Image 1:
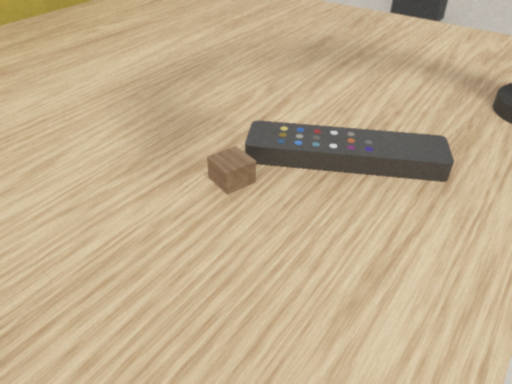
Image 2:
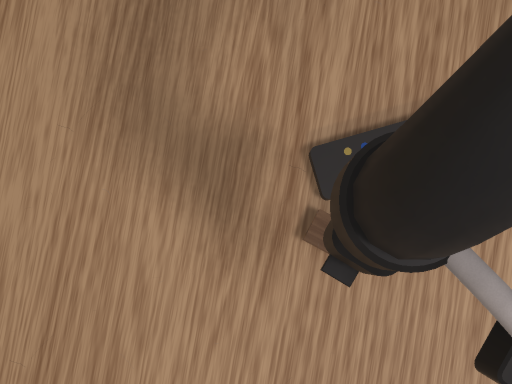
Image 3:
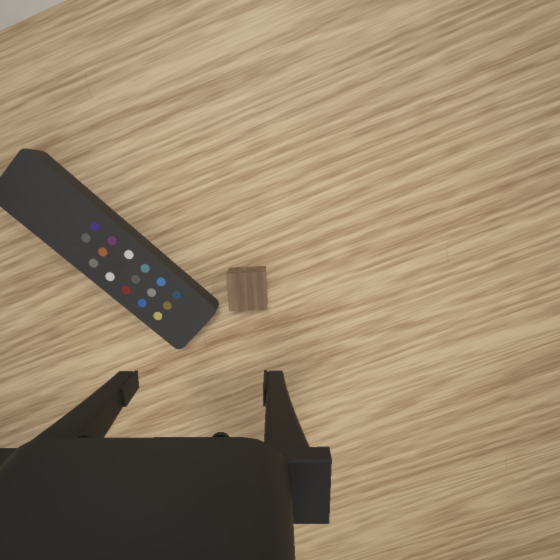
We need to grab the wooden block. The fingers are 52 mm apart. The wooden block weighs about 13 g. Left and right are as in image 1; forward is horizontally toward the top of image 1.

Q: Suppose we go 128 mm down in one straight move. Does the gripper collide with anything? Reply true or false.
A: false
